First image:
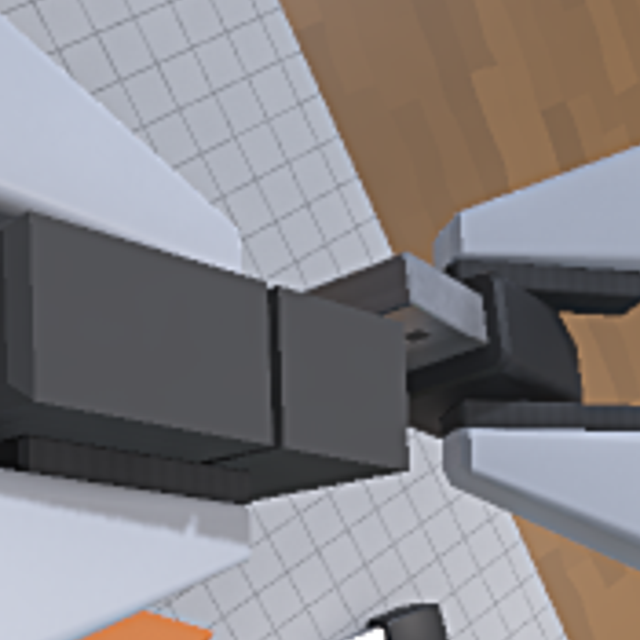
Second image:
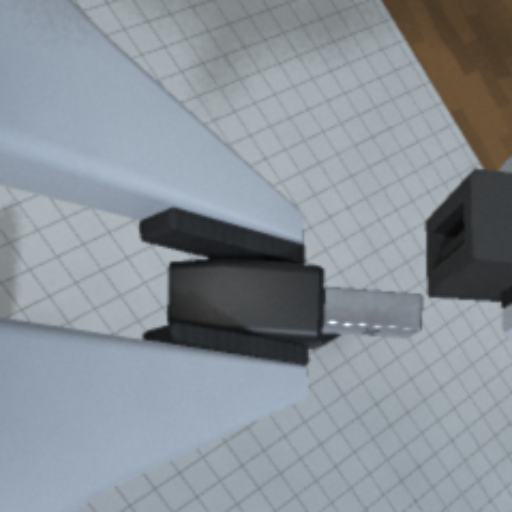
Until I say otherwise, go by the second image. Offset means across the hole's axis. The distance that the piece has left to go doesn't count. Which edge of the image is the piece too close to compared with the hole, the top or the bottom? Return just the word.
bottom
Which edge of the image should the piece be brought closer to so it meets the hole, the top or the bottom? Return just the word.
top
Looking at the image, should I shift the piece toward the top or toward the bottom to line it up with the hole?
Shift it toward the top of the image.
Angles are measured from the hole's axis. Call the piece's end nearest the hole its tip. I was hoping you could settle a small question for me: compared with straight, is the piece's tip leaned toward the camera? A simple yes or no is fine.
Yes
